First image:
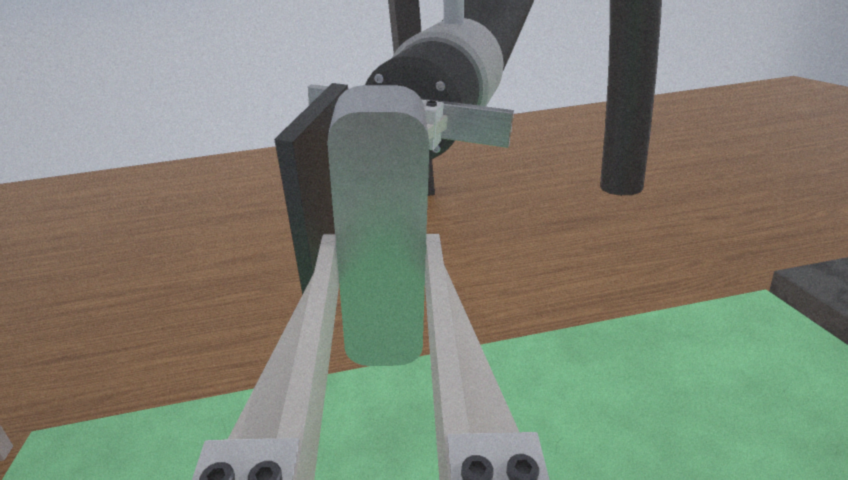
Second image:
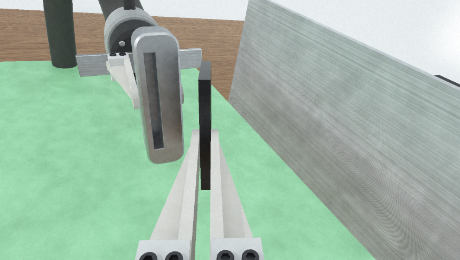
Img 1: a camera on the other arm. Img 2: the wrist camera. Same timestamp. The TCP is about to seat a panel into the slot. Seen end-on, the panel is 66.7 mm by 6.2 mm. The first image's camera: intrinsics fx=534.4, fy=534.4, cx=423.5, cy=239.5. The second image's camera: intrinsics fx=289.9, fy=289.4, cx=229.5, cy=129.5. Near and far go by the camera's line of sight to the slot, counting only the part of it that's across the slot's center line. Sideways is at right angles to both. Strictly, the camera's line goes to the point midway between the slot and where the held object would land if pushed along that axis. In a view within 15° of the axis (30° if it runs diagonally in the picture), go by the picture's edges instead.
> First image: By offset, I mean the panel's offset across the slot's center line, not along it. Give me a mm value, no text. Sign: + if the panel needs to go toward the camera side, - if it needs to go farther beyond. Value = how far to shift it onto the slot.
11.9
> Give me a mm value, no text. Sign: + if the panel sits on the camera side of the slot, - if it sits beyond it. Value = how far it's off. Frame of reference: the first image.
-11.9
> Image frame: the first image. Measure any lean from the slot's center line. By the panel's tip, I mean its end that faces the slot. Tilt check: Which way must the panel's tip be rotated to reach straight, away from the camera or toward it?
The tip must be rotated 8° toward the camera.
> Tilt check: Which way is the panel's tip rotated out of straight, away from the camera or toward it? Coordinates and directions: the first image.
The tip is rotated 8° away from the camera.
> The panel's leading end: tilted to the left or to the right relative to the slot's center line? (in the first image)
left
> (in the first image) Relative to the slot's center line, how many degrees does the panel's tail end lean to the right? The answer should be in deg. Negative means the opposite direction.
17
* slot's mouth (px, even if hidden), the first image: (397, 217)
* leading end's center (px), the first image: (297, 228)
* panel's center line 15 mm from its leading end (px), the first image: (316, 204)
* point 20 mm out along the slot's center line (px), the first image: (396, 188)
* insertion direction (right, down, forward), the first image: [0.05, 0.57, -0.82]
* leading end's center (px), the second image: (206, 110)
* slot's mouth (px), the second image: (154, 105)
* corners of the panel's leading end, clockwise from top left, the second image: (201, 60), (211, 60), (211, 152), (203, 152)
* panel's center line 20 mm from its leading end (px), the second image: (206, 121)
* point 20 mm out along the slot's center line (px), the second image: (159, 118)
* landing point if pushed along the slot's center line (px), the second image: (205, 107)
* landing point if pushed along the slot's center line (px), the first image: (296, 233)
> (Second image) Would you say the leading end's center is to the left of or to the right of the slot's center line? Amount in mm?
28.6 mm right
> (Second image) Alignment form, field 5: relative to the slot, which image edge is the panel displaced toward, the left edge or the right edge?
Right edge
